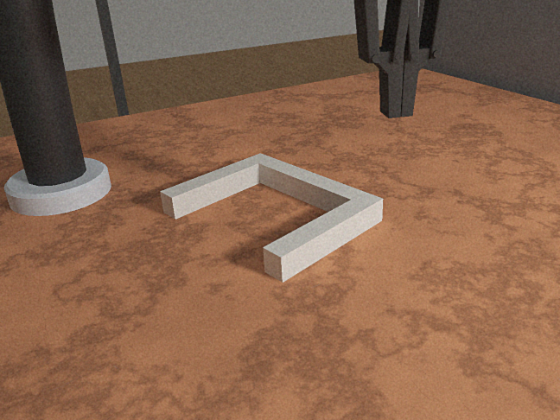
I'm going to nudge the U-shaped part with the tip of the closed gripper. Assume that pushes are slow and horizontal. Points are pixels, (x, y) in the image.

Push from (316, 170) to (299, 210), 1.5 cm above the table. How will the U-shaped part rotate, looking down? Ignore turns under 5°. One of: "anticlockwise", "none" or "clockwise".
clockwise
